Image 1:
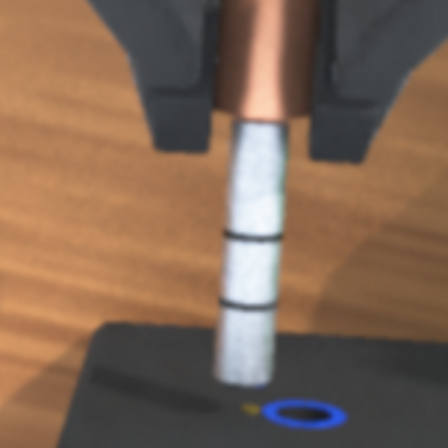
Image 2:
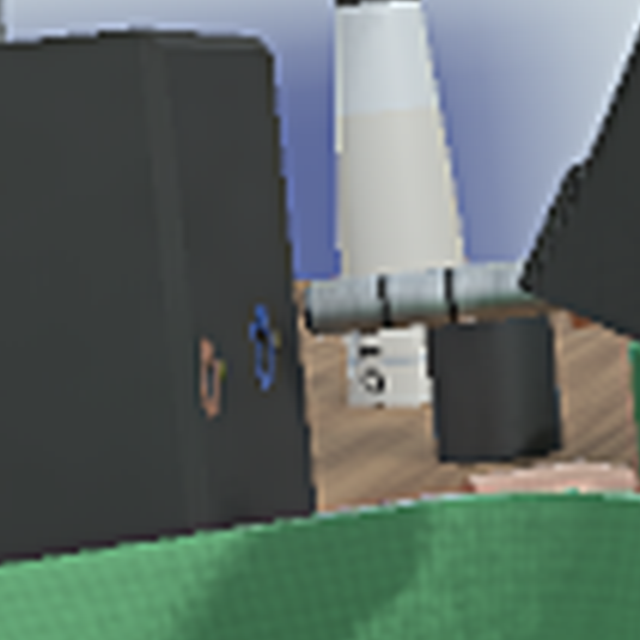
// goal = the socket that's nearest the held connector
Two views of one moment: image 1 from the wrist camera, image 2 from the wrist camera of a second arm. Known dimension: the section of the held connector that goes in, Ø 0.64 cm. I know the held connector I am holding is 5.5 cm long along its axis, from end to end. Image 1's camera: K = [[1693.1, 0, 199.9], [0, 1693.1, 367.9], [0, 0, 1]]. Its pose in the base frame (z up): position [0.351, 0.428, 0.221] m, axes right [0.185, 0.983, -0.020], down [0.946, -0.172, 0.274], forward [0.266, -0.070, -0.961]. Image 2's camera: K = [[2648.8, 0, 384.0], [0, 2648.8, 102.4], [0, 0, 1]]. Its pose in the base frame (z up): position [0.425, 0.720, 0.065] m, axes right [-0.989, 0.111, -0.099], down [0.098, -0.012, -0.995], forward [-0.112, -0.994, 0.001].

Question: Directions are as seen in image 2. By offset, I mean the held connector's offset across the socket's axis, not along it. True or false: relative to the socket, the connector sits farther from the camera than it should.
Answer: True

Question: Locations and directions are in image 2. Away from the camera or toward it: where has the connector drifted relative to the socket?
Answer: Away from it

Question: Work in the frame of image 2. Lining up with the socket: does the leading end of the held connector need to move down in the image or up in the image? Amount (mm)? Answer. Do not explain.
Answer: down, 3.7 mm

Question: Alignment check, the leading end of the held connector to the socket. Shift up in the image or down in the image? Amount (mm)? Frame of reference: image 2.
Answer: down, 3.7 mm
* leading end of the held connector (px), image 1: x=242, y=383
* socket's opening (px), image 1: x=304, y=414
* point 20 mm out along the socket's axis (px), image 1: x=318, y=239
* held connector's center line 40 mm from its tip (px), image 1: x=268, y=14
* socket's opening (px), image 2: x=263, y=346
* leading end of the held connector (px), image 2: x=305, y=310
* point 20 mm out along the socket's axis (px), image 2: x=440, y=331
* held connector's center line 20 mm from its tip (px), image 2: x=479, y=292
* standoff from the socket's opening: 4.0 mm
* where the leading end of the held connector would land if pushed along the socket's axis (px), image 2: x=271, y=313
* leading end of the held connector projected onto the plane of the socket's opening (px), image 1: x=239, y=418

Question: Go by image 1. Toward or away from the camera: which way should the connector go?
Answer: Away from the camera

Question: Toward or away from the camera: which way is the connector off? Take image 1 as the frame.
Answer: Toward the camera
